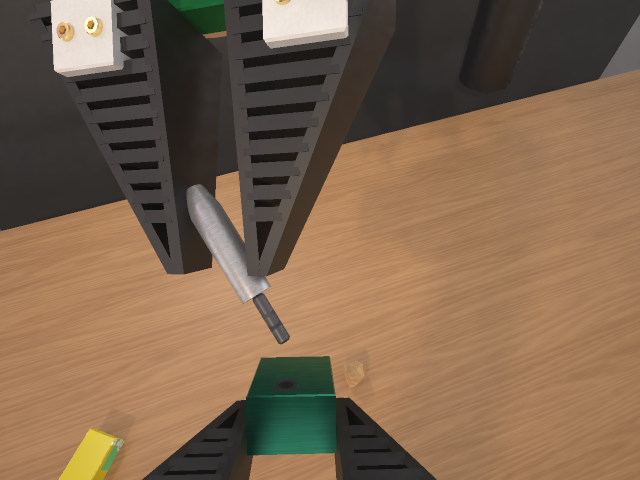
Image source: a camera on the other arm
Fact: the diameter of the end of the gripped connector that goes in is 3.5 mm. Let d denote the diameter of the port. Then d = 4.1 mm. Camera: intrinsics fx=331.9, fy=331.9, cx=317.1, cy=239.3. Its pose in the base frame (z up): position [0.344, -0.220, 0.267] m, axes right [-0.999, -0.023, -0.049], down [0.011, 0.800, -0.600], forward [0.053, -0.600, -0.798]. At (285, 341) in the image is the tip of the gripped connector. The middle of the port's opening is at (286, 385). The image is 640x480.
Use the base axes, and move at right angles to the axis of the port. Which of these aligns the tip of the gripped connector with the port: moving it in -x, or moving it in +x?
+x
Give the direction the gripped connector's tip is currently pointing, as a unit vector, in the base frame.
[-0.53, 0.71, -0.46]
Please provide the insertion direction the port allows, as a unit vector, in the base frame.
[0.00, 0.77, -0.64]
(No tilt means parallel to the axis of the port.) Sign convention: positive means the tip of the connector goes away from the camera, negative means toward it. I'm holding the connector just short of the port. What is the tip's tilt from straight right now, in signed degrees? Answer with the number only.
-11.7
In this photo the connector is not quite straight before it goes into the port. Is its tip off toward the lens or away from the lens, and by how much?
Toward the lens, 11.7°
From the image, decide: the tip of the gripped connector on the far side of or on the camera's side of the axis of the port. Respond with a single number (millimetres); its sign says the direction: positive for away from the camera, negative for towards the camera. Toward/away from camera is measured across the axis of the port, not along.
-7
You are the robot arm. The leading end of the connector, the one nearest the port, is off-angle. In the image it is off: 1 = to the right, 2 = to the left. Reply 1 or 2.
1
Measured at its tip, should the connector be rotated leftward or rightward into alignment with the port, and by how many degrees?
Leftward, 30.7°
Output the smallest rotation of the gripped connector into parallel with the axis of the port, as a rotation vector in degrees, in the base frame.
[-6, -20, -25]
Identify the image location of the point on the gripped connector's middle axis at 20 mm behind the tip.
(245, 275)
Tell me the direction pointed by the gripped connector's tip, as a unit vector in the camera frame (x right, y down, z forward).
[0.54, 0.84, -0.08]
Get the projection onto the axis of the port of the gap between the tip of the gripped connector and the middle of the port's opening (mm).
15
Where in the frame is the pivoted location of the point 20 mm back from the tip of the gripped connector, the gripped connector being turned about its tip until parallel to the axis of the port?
(283, 264)
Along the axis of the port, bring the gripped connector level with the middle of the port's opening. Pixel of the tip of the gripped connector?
(286, 397)
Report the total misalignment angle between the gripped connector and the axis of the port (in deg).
32.6
